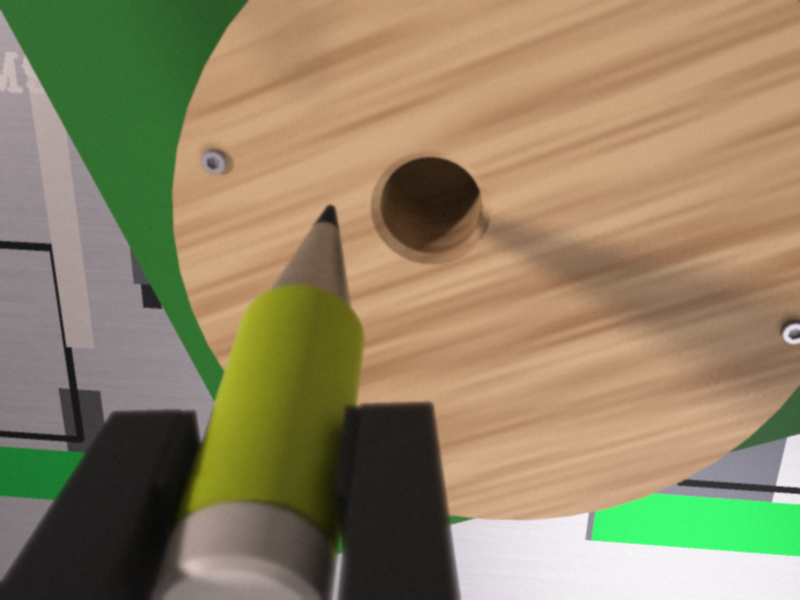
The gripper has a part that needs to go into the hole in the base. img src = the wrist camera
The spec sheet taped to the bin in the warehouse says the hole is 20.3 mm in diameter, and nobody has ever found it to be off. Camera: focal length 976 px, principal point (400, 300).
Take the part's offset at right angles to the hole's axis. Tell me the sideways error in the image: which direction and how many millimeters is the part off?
Left, 17.9 mm
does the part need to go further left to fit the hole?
no
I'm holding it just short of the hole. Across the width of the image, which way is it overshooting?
To the left.
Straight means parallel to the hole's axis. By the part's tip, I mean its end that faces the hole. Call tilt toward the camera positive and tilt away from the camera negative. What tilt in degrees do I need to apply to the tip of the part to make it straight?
-5°
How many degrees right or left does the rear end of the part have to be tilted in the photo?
4° left.
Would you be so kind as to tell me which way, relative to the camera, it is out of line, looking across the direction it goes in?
Toward the camera
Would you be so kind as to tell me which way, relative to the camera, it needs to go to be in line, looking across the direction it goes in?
Away from the camera
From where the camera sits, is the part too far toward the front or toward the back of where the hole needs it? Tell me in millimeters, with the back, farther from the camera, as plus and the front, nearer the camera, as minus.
-1.4 mm
